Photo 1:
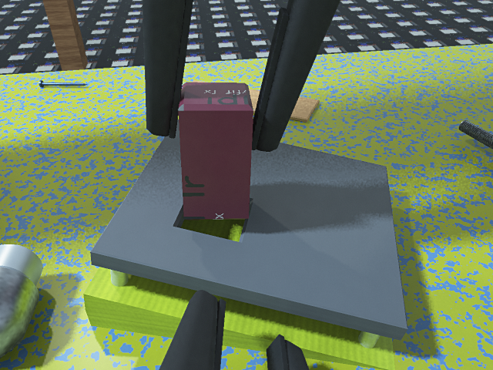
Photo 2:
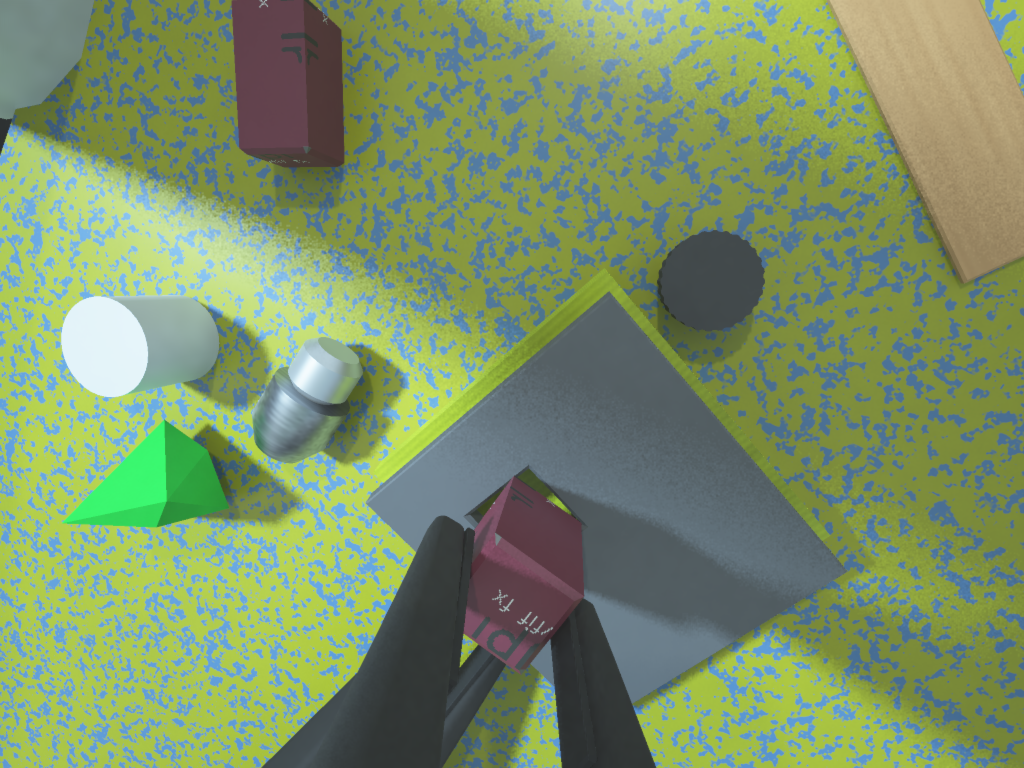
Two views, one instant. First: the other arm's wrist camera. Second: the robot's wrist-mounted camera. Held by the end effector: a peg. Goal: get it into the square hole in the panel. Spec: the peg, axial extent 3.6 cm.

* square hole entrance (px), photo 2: [525, 521]
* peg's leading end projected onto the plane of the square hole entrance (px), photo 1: [215, 211]
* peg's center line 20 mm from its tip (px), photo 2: [516, 567]
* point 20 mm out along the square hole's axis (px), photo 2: [519, 572]

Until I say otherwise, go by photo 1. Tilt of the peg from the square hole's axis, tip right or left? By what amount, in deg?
7° right

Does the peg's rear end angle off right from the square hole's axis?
no
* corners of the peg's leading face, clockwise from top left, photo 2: [516, 480], [573, 521], [532, 574], [476, 534]

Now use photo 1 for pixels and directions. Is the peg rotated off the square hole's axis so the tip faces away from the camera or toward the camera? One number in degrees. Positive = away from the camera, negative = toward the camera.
-6

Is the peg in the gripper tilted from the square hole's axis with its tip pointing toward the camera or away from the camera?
toward
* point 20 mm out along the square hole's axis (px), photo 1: [222, 159]
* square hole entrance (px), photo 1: [215, 211]
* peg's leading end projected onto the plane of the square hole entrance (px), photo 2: [525, 521]
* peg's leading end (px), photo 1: [216, 203]
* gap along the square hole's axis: 0.003 m
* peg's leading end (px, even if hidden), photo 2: [524, 528]

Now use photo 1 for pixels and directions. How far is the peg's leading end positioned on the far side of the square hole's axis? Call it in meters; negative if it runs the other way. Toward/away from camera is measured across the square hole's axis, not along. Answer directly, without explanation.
0.000

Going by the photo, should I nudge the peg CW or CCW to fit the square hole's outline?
Nudge it 14° CW.

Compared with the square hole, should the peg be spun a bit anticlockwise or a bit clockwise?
clockwise
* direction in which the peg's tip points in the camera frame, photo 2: [0.10, -0.14, 0.98]
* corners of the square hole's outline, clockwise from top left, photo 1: [194, 186], [250, 199], [239, 239], [176, 224]
